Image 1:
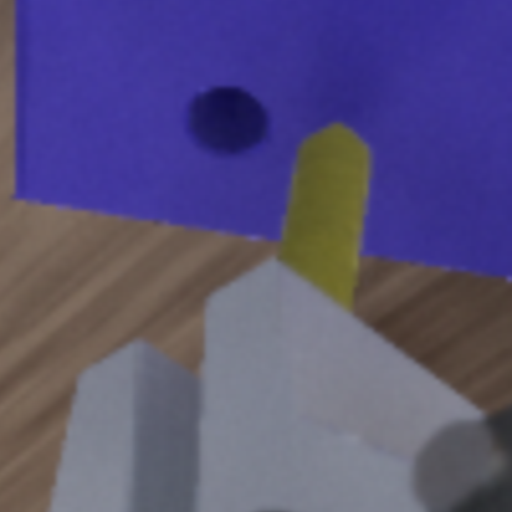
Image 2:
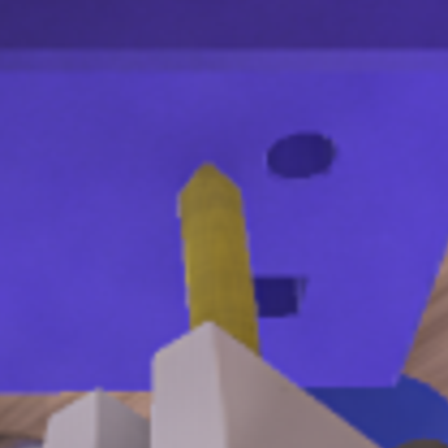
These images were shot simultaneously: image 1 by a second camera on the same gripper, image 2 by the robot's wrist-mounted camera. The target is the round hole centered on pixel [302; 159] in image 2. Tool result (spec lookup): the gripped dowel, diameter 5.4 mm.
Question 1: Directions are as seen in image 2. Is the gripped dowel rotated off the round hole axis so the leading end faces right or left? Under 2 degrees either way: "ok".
ok

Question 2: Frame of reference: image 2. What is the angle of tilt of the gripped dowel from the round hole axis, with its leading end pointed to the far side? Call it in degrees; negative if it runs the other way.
0
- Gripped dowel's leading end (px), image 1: (338, 131)
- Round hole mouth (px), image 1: (227, 123)
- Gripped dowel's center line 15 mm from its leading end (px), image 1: (316, 268)
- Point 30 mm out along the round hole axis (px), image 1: (160, 416)
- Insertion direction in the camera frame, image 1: [0.15, -0.72, 0.68]
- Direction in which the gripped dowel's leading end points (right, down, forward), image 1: [0.15, -0.72, 0.68]
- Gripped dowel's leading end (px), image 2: (206, 169)
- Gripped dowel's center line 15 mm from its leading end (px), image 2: (222, 313)
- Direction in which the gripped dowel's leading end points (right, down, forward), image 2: [-0.06, -0.86, 0.51]
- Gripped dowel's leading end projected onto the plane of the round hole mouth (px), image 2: (206, 167)
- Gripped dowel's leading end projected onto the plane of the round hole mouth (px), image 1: (339, 130)
